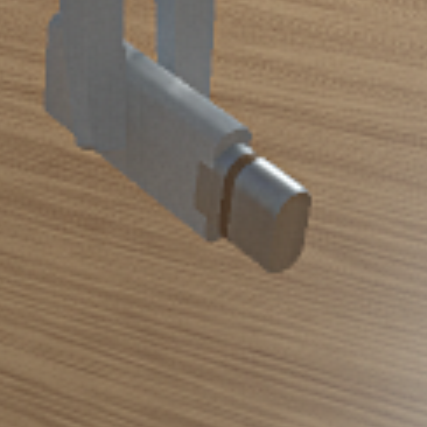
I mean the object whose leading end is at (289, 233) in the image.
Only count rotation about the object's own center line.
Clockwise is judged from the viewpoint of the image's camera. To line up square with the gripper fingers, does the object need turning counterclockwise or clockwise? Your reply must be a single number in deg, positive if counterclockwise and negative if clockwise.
-16.8

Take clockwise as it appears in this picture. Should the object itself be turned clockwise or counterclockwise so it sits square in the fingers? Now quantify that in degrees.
clockwise, 16.8 degrees

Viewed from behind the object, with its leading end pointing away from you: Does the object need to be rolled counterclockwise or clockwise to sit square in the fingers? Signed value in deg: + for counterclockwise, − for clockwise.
16.8
